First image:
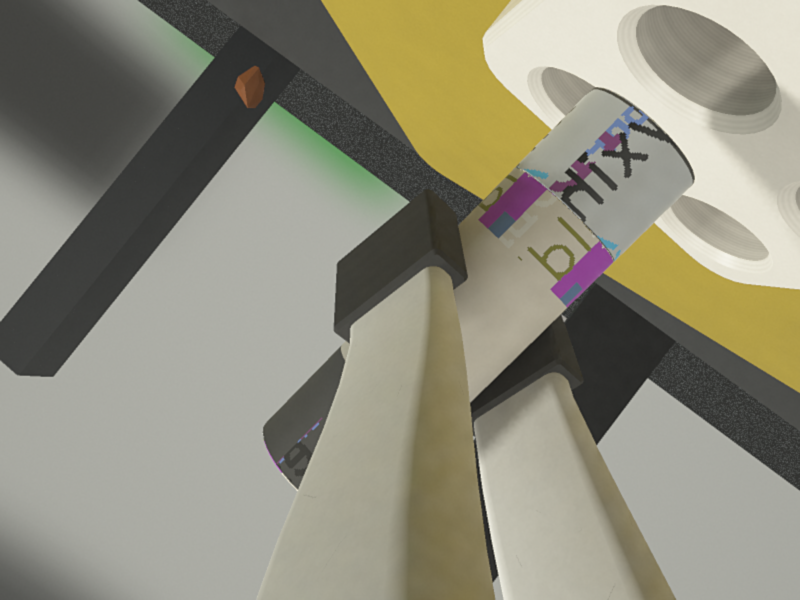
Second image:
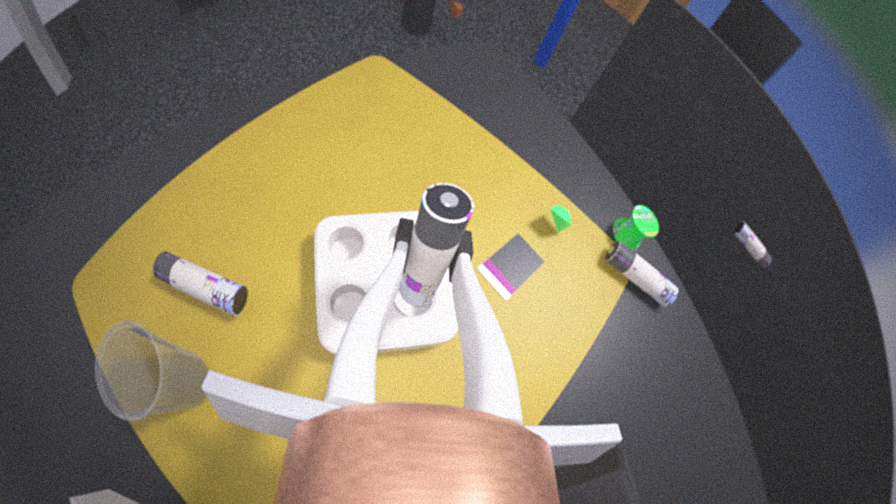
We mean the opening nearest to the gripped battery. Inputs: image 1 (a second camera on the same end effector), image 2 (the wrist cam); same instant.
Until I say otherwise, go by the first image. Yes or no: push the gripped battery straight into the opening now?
No. Swing the gripped battery's rear end 8° to the right and 9° nearer to the camera, pivoting on its tip. Then push it straight in.
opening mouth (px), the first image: [694, 73]
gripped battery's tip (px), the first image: [643, 135]
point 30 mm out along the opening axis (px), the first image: [558, 250]
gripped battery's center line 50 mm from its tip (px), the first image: [381, 396]
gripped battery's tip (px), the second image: [417, 290]
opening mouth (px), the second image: [414, 296]
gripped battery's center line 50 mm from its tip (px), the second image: [439, 228]
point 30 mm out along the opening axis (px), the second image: [421, 278]
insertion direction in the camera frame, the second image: [-0.20, 0.39, 0.90]
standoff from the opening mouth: 11 mm
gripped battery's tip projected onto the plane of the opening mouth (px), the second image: [415, 296]
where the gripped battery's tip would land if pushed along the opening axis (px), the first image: [692, 71]
